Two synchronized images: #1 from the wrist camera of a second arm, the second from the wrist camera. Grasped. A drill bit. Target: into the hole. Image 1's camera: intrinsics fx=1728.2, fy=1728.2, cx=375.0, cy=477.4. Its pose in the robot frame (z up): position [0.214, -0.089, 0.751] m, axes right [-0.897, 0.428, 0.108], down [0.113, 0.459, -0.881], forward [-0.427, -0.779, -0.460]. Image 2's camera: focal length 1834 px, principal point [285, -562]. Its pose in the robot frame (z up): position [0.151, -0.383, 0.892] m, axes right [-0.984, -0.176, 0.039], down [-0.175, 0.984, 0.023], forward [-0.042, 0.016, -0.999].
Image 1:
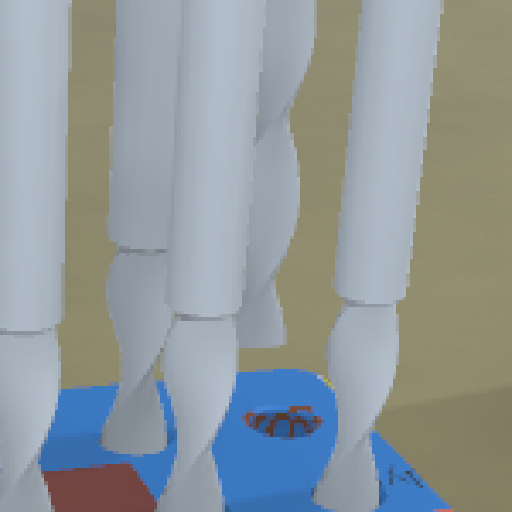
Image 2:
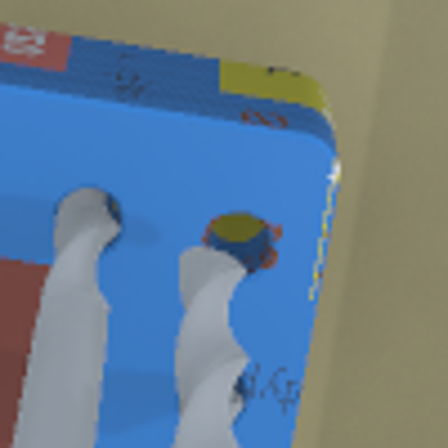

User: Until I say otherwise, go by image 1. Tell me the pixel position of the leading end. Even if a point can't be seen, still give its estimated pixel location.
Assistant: [254, 342]

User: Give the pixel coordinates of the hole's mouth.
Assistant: [282, 420]

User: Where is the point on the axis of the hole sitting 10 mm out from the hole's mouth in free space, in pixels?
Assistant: [288, 350]

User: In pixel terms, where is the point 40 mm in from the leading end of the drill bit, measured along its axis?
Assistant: [279, 27]

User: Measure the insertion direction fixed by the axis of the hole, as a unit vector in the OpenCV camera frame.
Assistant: [-0.11, 0.88, 0.46]

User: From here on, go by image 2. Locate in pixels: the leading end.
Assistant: [212, 264]

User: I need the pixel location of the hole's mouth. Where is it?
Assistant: [238, 246]

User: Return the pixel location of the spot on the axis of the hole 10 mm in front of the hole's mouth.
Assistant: [239, 283]

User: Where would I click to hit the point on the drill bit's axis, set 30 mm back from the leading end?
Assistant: [211, 393]

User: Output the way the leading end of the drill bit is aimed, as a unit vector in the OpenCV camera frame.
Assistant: [-0.04, -0.02, 1.00]

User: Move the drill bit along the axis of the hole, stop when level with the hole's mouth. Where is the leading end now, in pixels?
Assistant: [212, 226]

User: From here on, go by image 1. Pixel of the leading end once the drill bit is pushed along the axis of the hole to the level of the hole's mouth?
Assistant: [247, 416]

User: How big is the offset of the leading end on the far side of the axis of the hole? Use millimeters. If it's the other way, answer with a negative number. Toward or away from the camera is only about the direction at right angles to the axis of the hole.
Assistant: 0

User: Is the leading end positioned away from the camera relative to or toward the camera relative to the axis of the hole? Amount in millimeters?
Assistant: 0 mm

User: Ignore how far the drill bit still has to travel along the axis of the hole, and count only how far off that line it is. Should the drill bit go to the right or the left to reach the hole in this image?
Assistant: The right

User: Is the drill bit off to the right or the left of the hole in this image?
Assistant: The left

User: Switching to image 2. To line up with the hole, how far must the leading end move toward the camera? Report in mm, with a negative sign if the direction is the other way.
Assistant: -3
